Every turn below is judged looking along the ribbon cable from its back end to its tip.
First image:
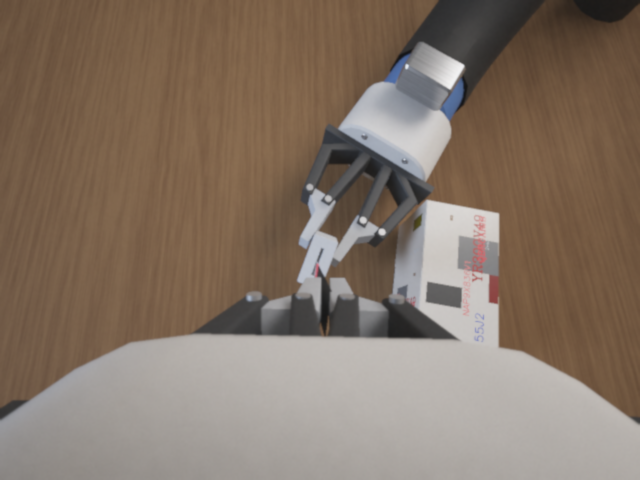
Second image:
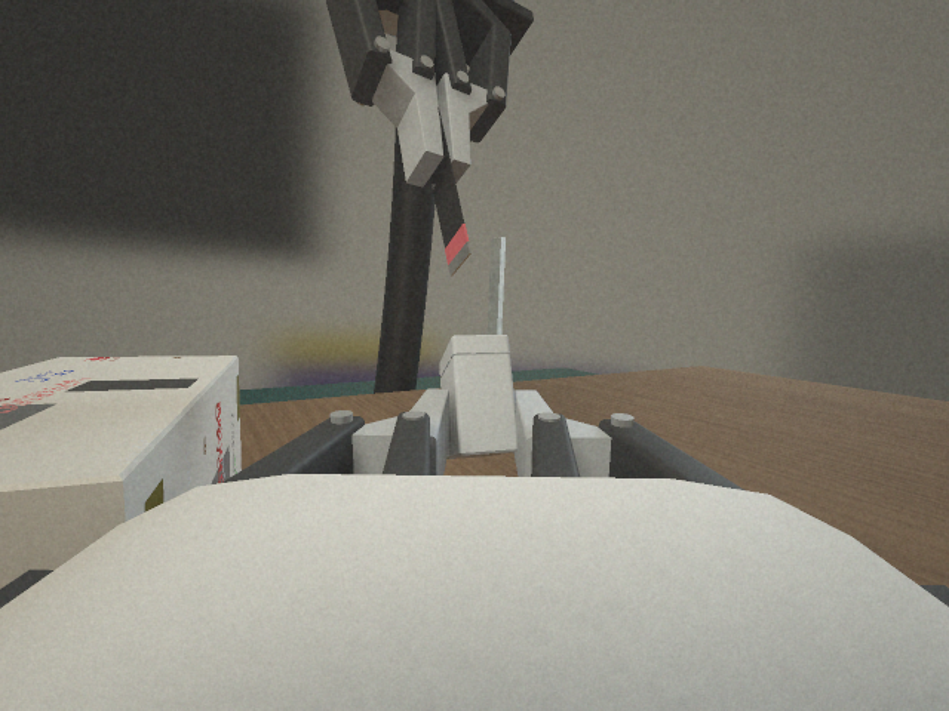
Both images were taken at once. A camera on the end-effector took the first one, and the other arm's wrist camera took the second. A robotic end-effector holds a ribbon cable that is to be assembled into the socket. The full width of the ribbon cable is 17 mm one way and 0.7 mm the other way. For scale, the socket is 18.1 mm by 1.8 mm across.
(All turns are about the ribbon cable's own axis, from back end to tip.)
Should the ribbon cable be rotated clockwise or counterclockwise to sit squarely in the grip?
counterclockwise
